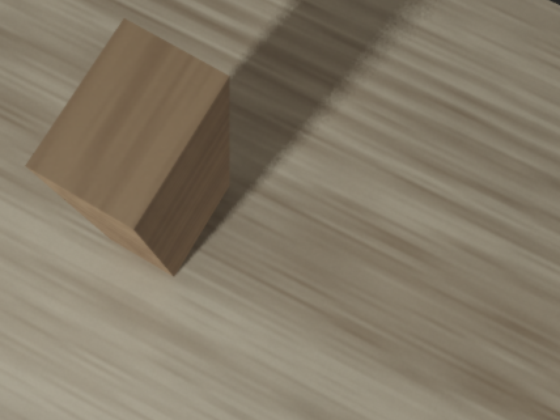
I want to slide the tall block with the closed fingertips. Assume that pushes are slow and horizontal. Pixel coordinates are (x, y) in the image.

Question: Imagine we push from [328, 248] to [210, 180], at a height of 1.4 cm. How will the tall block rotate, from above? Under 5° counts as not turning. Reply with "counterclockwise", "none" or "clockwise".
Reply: counterclockwise
